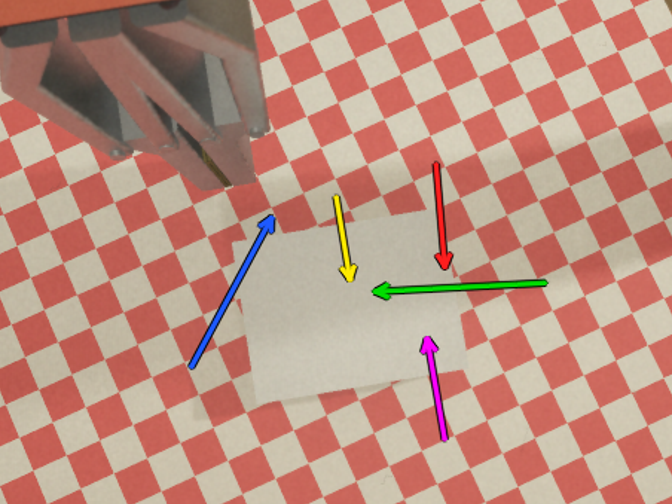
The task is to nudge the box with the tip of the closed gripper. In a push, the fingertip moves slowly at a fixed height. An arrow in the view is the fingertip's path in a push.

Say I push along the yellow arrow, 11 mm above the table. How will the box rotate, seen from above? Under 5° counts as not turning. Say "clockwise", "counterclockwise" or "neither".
neither

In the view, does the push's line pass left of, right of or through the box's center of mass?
Through it

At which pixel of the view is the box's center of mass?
[351, 308]

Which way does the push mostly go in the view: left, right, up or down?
down
